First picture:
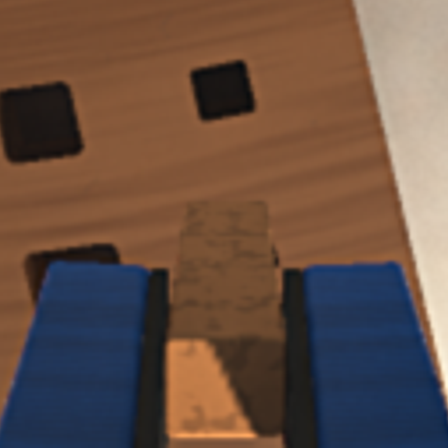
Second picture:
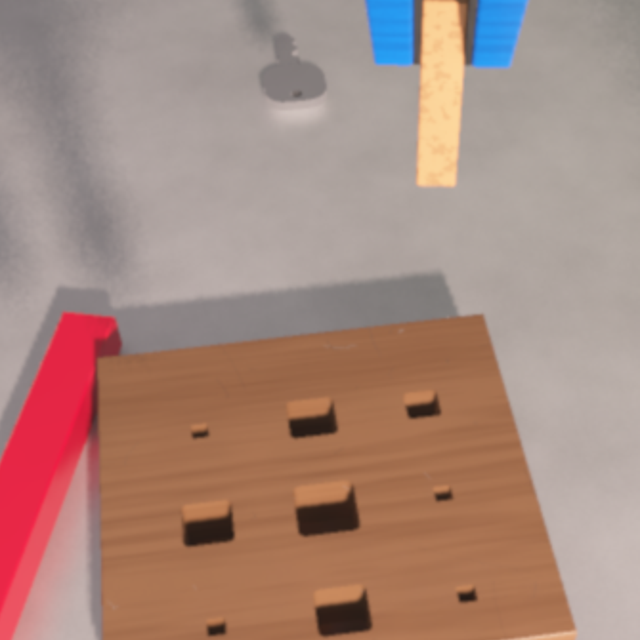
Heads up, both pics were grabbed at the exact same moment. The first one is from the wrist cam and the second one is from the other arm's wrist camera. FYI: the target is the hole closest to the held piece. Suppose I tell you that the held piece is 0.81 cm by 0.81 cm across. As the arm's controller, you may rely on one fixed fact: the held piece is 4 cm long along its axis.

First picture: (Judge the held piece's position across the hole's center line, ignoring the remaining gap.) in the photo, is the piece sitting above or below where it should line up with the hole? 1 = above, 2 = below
2
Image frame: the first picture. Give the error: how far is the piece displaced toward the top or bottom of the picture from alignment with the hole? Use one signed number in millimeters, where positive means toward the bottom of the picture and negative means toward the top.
+2.0 mm
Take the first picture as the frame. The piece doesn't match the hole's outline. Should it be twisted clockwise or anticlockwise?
anticlockwise
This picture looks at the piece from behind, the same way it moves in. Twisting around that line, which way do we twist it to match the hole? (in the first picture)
Counterclockwise.
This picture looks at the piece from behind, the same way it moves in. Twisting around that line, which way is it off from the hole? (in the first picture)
Clockwise.
